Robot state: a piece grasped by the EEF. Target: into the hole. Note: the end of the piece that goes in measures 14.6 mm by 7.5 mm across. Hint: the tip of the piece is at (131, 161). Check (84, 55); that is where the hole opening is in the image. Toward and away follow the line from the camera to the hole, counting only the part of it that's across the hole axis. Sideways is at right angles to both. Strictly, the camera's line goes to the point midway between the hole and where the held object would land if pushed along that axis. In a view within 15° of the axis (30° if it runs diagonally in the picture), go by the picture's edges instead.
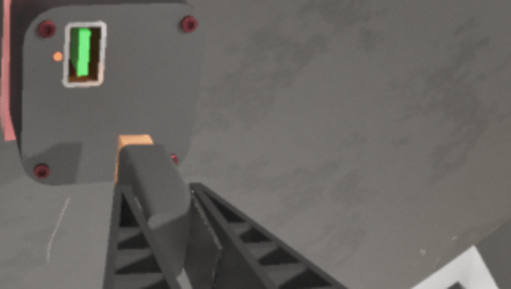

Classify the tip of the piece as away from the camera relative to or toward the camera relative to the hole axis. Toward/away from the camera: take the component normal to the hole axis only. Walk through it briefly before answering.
Tip at (131, 161), hole at (84, 55)
Gap along the axis ≈ 15.2 mm
Pushed straight in, it lands at (115, 130)
Its miss has a component of 81.1 px away from the camera
Scale that way ≈ 3.36 px/mm
Offset = 81.1 / 3.36 = 24.1 mm
Final answer: Away
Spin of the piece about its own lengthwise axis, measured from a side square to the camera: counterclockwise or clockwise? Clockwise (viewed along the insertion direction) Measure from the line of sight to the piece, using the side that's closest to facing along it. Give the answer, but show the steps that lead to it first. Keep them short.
Across its tip, its midline runs from (116, 162) to (146, 161)
Square to the camera, that would run from (117, 167) to (145, 155)
So it's rolled about 25° clockwise
Final answer: Clockwise
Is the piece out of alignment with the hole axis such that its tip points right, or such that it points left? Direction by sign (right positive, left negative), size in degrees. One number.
2
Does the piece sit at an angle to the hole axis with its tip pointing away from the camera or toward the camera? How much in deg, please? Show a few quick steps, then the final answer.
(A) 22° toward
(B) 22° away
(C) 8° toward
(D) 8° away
If it were straight, the piece would be seen about 38° from end-on
It's seen about 30° from end-on
Its back end leans 38 - 30 = 8° toward the camera, so its tip points away from the camera
Final answer: D
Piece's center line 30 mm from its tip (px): (158, 229)
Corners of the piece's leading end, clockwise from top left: (118, 135), (148, 134), (143, 187), (113, 188)
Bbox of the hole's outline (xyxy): [67, 26, 101, 83]
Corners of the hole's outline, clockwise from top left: (70, 27), (101, 26), (98, 81), (67, 83)
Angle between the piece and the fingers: 0°
